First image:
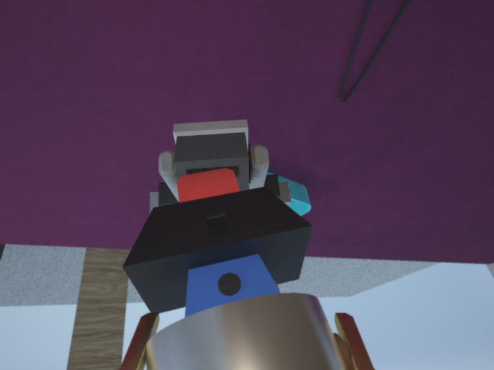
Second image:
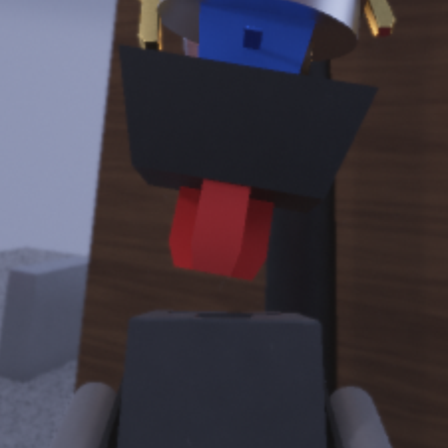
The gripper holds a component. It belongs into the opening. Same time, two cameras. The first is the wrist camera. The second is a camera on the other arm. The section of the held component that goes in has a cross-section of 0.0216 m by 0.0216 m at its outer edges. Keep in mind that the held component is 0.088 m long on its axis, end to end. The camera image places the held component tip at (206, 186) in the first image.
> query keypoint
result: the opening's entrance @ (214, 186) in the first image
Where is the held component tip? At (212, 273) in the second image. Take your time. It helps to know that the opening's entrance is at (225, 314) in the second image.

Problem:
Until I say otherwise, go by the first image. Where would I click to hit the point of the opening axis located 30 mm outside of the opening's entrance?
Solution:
(216, 242)
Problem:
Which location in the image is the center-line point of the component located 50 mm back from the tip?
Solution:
(232, 303)
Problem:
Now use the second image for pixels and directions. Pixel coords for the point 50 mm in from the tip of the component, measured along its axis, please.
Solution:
(251, 54)
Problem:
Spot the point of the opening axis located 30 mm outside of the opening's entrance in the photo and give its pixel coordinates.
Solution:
(229, 156)
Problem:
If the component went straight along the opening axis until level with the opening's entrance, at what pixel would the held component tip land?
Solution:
(211, 312)
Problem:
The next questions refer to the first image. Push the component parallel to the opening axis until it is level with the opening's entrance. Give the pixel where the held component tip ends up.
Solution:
(206, 174)
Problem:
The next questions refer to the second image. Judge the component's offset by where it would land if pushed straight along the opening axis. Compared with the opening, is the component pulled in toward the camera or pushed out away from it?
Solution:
Pushed out
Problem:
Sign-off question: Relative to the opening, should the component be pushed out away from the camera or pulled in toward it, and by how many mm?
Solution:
In toward the camera, 7.8 mm
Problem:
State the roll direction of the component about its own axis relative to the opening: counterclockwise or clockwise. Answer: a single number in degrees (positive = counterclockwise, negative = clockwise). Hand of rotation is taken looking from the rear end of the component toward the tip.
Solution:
0
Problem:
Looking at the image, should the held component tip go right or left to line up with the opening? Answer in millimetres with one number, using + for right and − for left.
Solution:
2.7
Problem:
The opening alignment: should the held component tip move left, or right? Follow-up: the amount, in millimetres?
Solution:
right, 2.7 mm
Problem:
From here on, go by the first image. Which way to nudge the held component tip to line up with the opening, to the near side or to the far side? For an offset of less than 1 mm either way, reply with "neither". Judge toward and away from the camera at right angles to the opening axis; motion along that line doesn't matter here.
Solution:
far side
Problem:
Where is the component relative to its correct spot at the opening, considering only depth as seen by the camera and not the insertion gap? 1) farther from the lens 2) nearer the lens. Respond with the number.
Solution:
2
